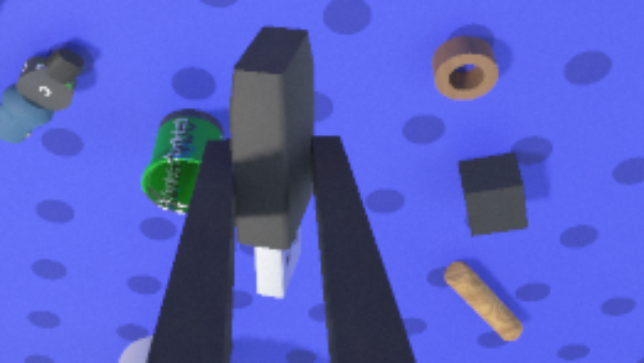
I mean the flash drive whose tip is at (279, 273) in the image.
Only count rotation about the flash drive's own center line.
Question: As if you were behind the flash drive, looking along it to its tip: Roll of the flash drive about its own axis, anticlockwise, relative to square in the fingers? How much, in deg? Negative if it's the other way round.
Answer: -17
